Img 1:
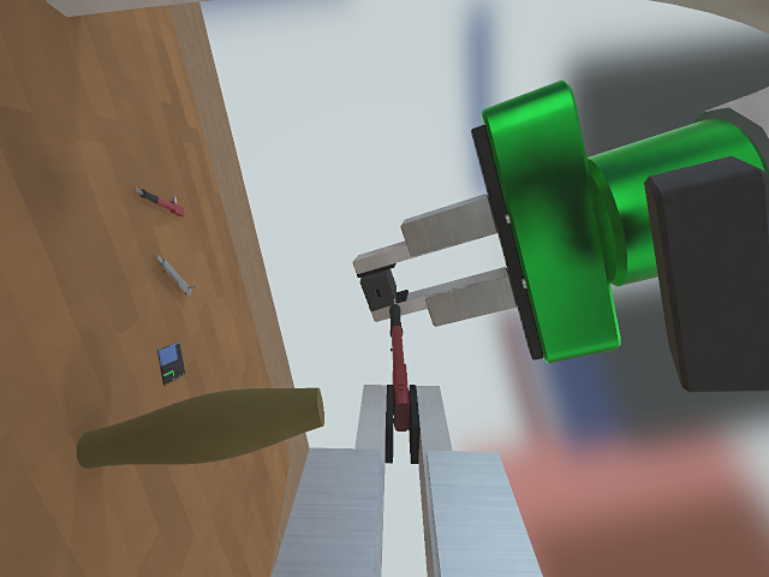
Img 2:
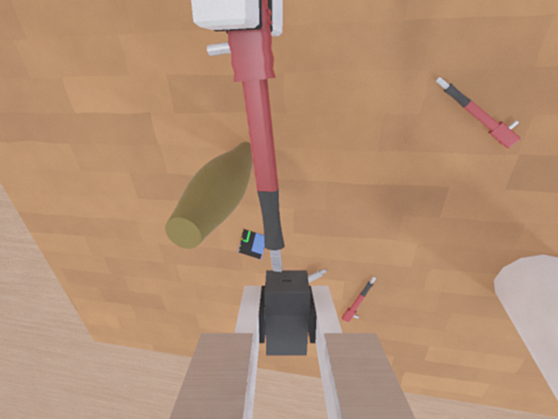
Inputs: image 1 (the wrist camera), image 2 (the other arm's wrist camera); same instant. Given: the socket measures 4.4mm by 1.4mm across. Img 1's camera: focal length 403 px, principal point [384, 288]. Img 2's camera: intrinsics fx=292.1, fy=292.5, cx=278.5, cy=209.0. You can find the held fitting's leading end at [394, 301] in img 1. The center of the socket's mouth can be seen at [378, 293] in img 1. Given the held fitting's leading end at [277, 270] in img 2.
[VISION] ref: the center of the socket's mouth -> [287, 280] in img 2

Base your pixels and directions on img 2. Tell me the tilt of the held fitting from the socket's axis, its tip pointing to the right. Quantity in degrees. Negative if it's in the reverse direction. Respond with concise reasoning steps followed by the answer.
Tip at [277, 270]
50 mm back along its center line: [260, 129]
If it were straight, that would be at [277, 128]
The difference has a component of 16.7 px to the left
At about 3.44 px/mm, that's 16.7 / 3.44 = 4.9 mm
Its tail end leans asin(4.9 / 50) = 6° that way, so its tip points to the right
Final answer: +6

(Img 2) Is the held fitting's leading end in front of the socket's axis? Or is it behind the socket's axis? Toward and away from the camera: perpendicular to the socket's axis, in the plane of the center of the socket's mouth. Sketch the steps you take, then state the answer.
Img 2: tip at [277, 270], socket at [287, 280]
Img 1: tip at [394, 301], socket at [378, 293]
Let g be the gap along the axis, d the offset away from img 2's camera, and s the offset to the right in img 2
s ≈ -3.6 mm
In img 2 it looks 3.3 mm out along the axis: 0.79 g + 0.62 d + 0.01 s = 3.3
In img 1 it looks 8.5 mm across the axis (right is positive): -0.9 d - 0.43 s = 8.5
Solving: g = 10.3 mm, d = -7.7 mm
Final answer: in front

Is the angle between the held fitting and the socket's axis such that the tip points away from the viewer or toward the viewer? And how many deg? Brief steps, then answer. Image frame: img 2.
If it were straight, the held fitting would be seen about 54° from end-on
It's seen about 54° from end-on
Its tail end leans 54 - 54 = 0°
Final answer: 0 degrees
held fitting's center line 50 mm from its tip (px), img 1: [398, 356]
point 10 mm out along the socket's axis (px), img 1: [377, 299]
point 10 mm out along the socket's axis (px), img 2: [287, 259]
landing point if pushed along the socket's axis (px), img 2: [277, 293]
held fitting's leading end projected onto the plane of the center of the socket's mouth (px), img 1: [394, 295]
